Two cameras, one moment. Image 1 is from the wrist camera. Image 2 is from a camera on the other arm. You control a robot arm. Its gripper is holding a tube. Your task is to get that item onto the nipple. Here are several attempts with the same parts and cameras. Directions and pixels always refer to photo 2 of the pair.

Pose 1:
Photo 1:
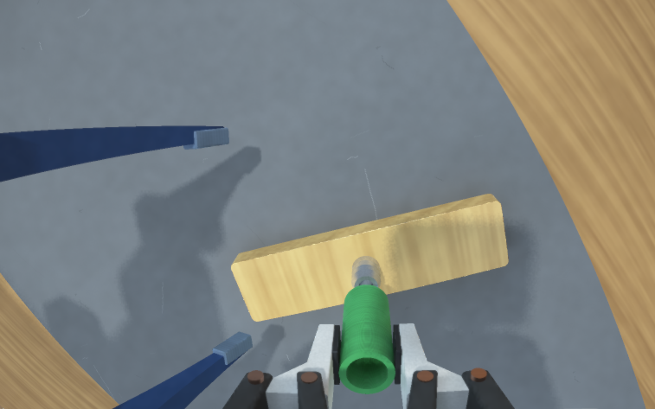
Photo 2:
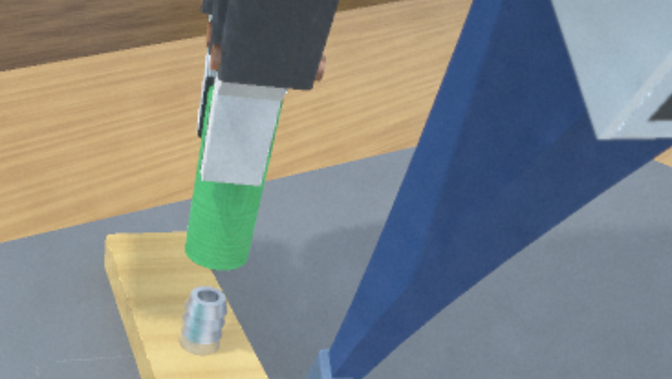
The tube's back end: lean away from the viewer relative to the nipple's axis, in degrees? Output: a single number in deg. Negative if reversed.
0
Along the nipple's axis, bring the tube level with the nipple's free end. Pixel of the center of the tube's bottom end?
[208, 296]

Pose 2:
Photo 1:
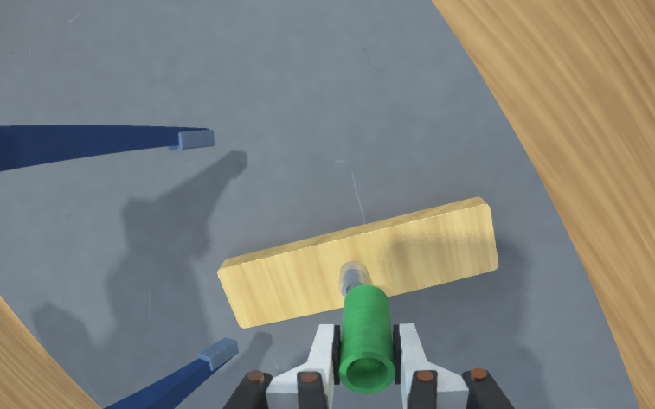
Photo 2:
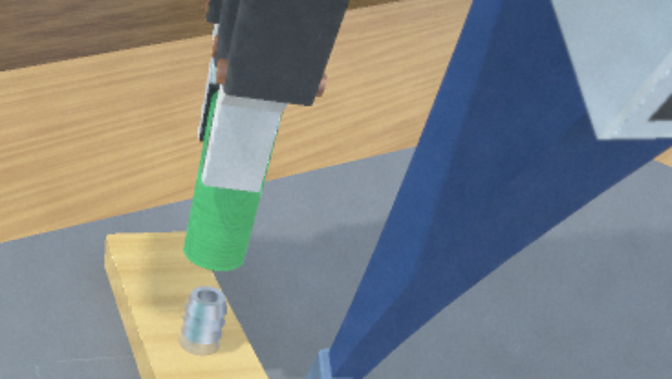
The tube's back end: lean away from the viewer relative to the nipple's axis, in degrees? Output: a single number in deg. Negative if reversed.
-1
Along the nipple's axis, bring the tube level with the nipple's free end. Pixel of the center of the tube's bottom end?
[207, 286]

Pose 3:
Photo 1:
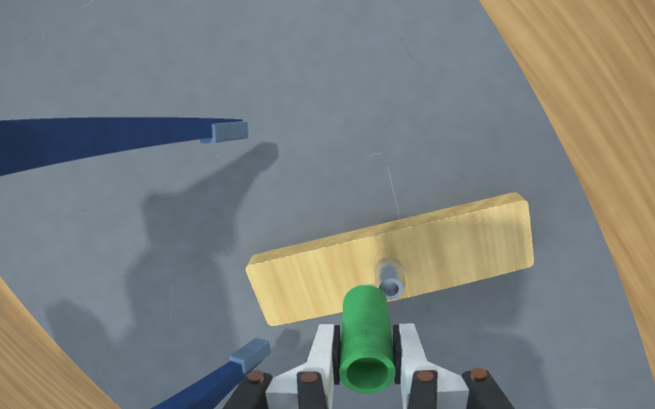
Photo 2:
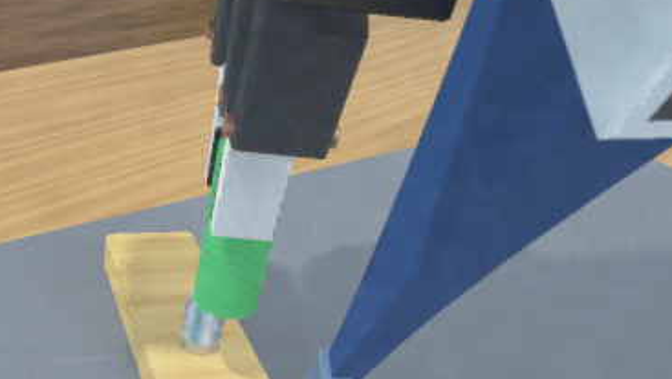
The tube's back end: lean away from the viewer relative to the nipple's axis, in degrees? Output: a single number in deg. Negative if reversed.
0
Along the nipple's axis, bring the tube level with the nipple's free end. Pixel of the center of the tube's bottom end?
[221, 318]

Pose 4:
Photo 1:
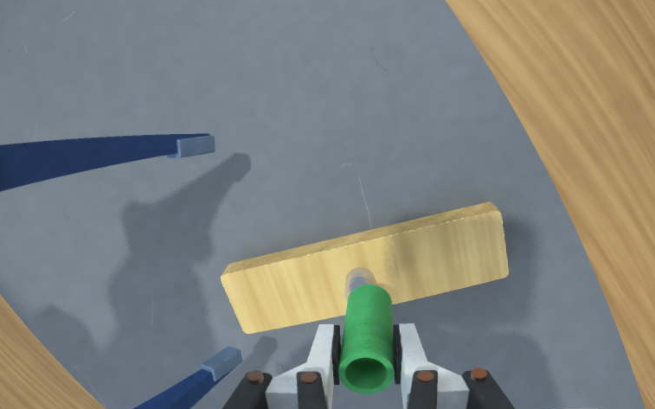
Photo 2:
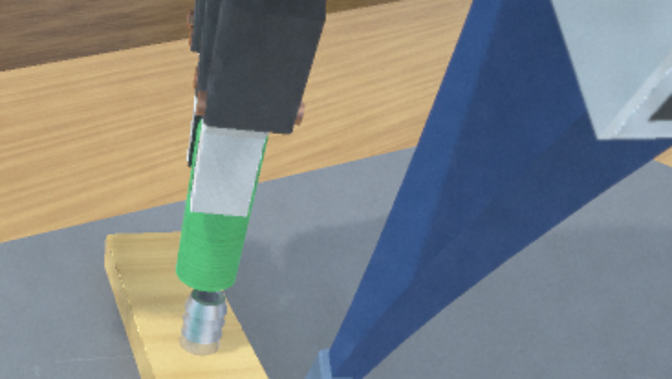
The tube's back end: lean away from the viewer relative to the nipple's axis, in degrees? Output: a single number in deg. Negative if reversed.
-2
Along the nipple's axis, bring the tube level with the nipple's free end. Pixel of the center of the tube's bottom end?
[202, 288]

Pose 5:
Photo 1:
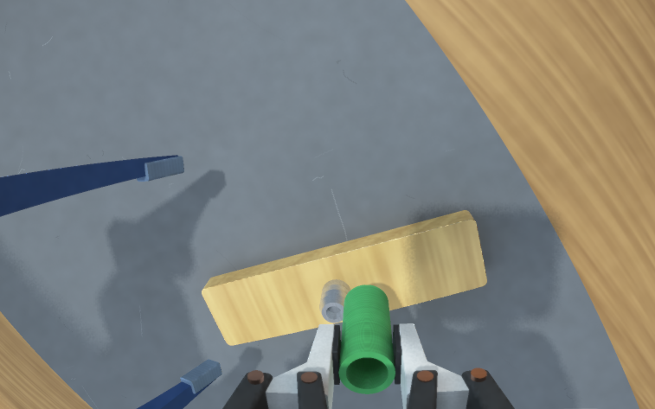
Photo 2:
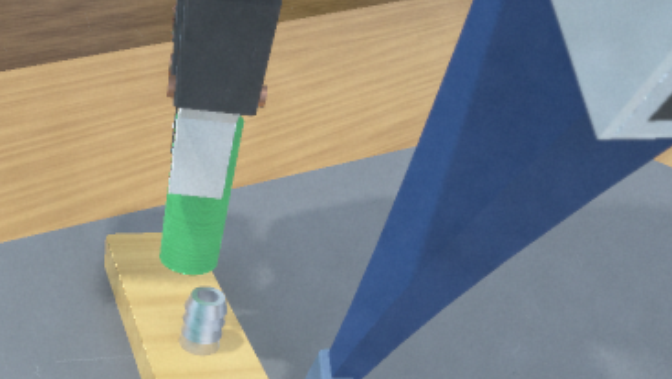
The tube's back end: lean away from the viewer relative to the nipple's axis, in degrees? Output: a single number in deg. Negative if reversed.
1
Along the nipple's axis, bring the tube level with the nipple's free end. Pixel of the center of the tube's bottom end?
[186, 268]
